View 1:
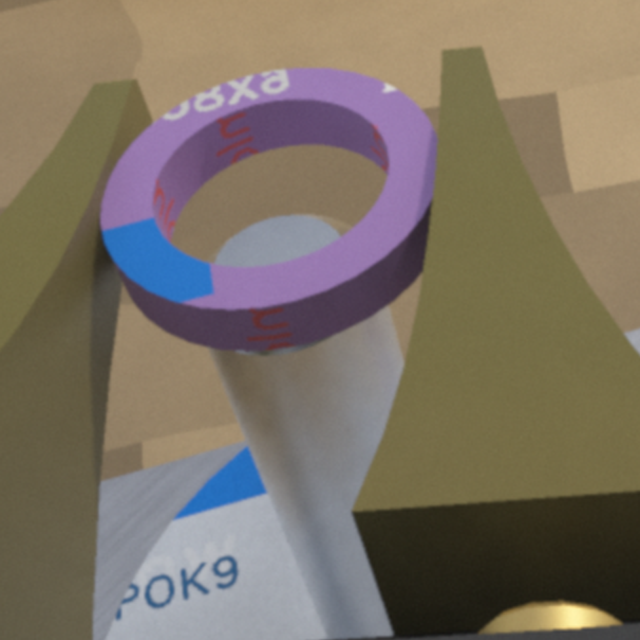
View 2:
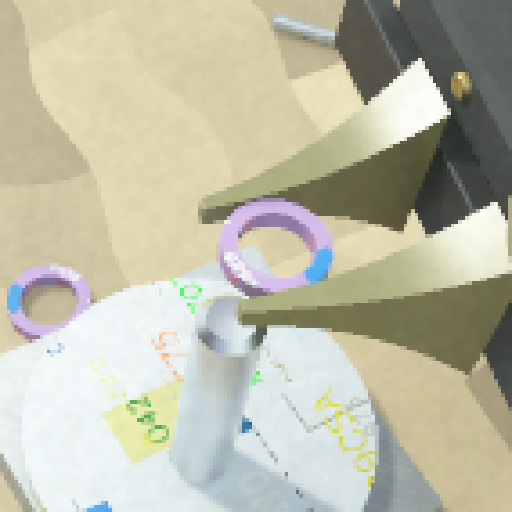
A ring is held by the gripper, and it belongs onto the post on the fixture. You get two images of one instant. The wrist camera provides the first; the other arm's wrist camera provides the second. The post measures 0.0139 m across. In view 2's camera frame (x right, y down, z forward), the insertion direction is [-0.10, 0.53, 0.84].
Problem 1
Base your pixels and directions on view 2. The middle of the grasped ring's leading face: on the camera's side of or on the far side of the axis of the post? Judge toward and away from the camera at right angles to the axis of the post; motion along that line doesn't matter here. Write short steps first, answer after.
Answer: View 2: leading end at (273, 258), post at (231, 318)
View 1: leading end at (285, 223), post at (278, 263)
Let g be the gap along the axis, d the offset away from view 2's camera, and s the offset to the right in view 2
s ≈ 4.8 mm
In view 2 it looks 12.6 mm out along the axis: 0.56 g + 0.83 d - 0.01 s = 12.6
In view 1 it looks 2.2 mm out along the axis: 0.71 g - 0.53 d - 0.46 s = 2.2
Solving: g = 11.7 mm, d = 7.3 mm
Answer: far side
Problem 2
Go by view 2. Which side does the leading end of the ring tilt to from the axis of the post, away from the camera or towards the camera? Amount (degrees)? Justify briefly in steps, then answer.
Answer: Leading end at (273, 258)
10 mm back along its center line: (282, 224)
If it were straight, that would be at (282, 225)
The difference has a component of 0.4 px away from the camera
At about 4.45 px/mm, that's 0.4 / 4.45 = 0.1 mm
Its back end leans asin(0.1 / 10) = 1° that way, so its leading end points towards the camera
Answer: towards, 1 degree
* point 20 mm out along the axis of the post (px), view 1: (206, 49)
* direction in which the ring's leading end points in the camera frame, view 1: [0.11, 0.72, 0.68]
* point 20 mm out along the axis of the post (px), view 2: (246, 257)
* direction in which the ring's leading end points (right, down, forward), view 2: [-0.11, 0.53, 0.84]
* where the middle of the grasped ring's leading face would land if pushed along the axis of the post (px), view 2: (264, 293)
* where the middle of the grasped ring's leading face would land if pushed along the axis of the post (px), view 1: (323, 342)
